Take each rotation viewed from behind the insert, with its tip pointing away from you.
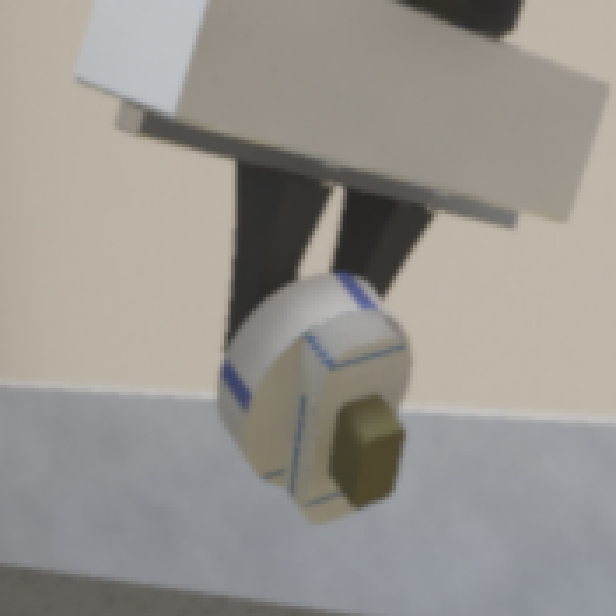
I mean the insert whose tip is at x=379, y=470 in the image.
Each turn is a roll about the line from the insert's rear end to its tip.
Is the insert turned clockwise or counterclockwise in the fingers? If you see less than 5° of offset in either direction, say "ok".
clockwise
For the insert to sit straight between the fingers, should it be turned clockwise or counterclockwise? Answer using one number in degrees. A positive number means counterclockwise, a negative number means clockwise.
26
